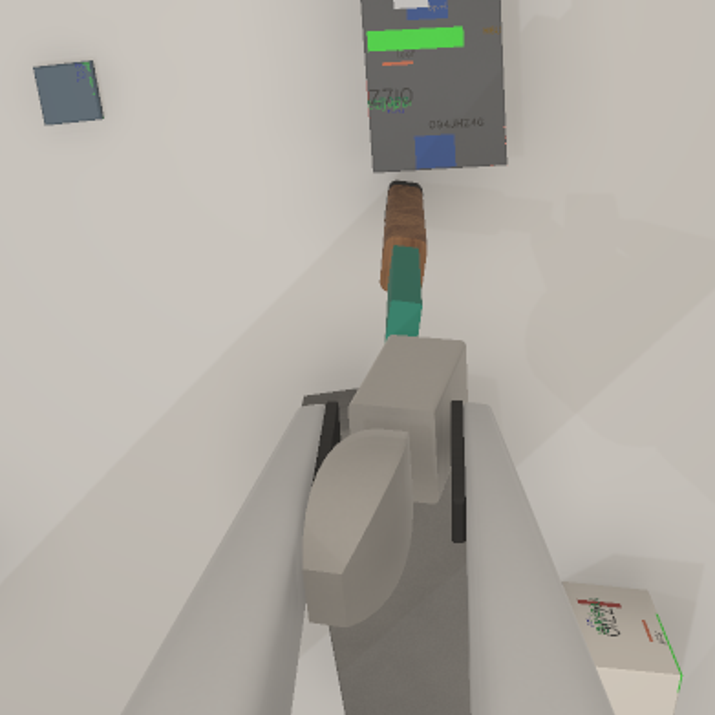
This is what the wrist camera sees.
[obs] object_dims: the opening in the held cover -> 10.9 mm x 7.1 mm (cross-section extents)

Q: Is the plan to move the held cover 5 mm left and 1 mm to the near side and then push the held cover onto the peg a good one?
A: Not yet. Tilt the held cover's tail end 16 degrees right and 12 degrees to the near side, pivoting on its leading end. Roll it 9 degrees clockwise, as seen from its tail end. Then make that move, and guide it straight on.
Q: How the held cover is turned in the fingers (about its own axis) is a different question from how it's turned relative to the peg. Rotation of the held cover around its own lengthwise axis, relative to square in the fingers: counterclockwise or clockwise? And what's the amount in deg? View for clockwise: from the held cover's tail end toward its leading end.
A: Counterclockwise, 2 degrees
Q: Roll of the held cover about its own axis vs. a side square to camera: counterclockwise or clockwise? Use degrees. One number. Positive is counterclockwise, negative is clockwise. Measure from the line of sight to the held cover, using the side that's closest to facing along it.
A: 24
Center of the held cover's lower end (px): (429, 380)
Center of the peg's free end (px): (403, 325)
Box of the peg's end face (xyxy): [384, 299, 422, 351]
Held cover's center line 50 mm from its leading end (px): (342, 561)
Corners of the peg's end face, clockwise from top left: (390, 299), (422, 304), (415, 351), (384, 347)
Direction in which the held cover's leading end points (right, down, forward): [0.22, -0.43, 0.88]
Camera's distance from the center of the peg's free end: 23.0 cm
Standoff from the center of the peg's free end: 32 mm
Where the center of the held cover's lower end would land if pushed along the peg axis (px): (425, 328)
